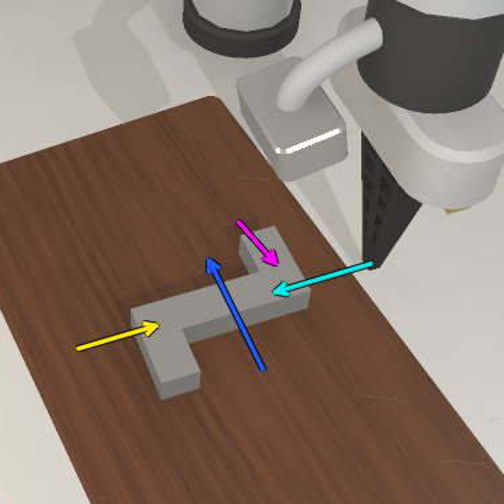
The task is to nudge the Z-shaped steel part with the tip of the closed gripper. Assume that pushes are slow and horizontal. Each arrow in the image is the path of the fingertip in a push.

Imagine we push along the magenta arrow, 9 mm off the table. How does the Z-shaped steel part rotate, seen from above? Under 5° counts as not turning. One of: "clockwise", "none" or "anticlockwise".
clockwise
